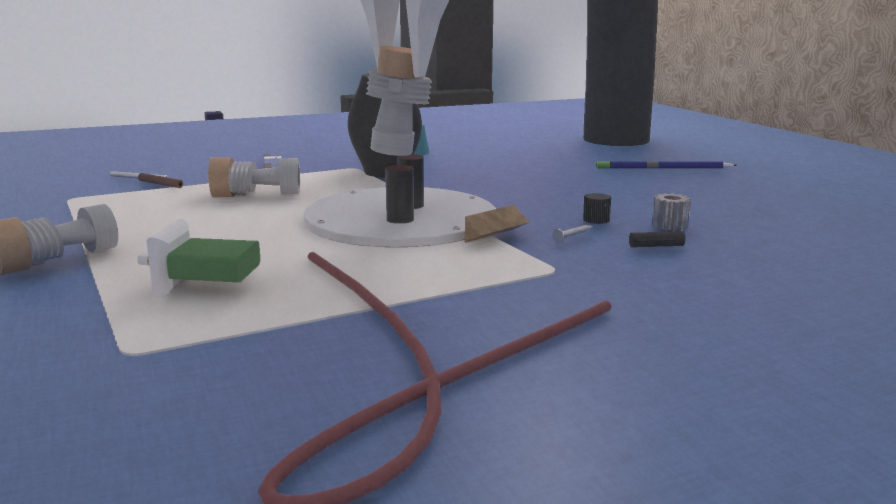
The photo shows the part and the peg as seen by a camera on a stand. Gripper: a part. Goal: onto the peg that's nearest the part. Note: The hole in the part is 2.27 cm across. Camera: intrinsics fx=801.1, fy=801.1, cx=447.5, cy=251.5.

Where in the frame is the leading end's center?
(391, 150)

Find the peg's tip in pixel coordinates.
(399, 168)

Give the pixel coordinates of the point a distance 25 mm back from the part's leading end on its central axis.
(395, 117)

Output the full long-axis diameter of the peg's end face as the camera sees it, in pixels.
28

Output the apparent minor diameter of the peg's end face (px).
6

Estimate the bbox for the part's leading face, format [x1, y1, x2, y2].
[370, 145, 412, 155]

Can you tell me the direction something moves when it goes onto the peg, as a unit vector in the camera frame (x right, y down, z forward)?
[0.00, 0.95, 0.32]

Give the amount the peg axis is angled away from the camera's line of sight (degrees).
78

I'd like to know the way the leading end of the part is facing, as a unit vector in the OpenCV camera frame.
[-0.14, 0.93, 0.34]

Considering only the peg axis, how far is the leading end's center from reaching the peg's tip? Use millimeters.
12 mm

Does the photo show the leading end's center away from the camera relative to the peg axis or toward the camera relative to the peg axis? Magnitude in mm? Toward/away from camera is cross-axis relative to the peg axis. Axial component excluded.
Hard to tell from this view: probably between 3 mm away and 18 mm away. A closer look or another angle would help.

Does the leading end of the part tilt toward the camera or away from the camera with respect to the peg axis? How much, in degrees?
2° away

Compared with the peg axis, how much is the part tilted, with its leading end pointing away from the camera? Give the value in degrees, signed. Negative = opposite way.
2
